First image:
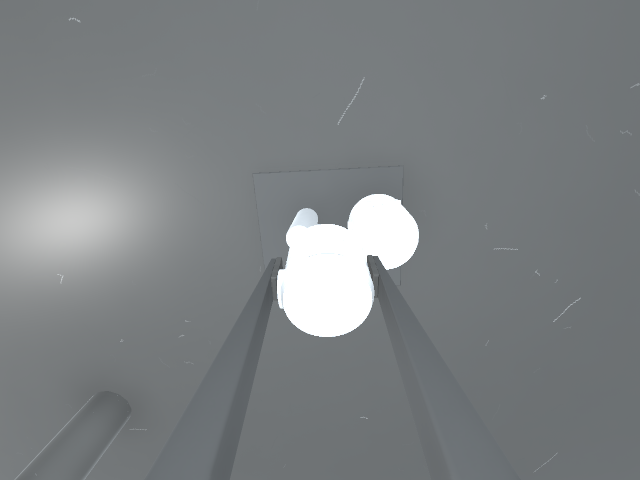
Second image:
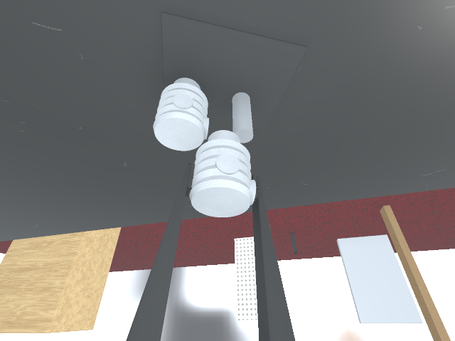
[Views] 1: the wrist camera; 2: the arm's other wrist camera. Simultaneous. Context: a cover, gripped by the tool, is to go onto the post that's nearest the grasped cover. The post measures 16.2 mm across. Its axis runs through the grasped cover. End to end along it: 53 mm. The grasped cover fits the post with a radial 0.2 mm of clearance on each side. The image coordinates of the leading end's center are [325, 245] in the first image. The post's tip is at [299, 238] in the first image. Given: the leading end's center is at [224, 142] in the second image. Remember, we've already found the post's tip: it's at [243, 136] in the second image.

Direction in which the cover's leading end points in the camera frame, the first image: [-0.01, -0.40, 0.92]
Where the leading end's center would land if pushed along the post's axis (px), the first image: [326, 239]
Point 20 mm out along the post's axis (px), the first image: [295, 250]
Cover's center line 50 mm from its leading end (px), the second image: [221, 198]
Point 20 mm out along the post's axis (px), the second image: [244, 156]
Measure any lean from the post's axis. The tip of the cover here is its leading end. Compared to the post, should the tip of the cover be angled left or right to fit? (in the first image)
Right.
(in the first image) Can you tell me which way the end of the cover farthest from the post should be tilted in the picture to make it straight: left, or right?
Left
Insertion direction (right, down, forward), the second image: [-0.01, -0.83, 0.56]
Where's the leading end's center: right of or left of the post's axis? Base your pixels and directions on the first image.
Right
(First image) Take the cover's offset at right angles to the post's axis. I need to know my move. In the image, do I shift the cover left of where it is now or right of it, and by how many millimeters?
Left of it, 15.4 mm
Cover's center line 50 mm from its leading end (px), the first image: [327, 296]
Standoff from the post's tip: 9.8 mm
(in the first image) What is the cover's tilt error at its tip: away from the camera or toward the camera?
The tip is off by 4° toward the camera.
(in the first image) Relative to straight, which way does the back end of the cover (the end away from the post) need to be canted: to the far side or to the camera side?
Camera side
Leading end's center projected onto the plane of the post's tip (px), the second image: [224, 132]
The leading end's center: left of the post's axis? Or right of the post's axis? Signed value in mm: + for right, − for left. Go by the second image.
-15.0
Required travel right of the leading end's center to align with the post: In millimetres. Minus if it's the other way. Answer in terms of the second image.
15.0
